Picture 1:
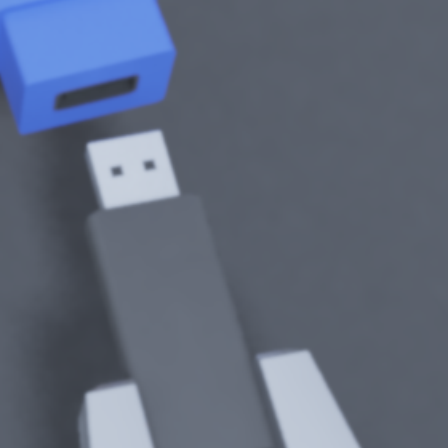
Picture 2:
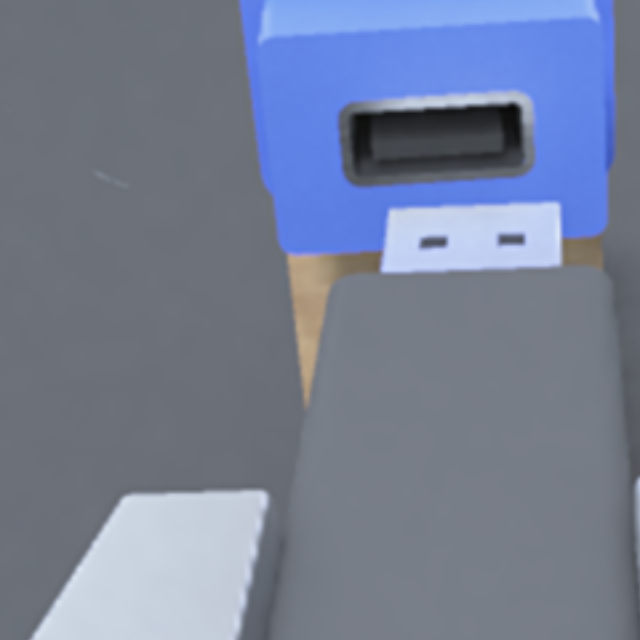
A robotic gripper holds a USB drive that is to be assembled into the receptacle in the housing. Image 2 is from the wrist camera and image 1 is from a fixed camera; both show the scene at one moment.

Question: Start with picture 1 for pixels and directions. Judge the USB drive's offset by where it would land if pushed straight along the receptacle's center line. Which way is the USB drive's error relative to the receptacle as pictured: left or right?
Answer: Right
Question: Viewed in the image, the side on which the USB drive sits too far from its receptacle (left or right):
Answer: Right
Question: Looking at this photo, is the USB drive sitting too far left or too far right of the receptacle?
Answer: It's sitting too far right.
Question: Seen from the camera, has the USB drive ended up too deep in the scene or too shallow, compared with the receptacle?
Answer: Too deep
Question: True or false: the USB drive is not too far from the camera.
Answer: False
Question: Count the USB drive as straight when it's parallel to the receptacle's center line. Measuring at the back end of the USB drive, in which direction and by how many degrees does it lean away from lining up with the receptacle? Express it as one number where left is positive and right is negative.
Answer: +4°
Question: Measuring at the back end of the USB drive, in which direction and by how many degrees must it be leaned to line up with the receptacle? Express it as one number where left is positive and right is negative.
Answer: -4°
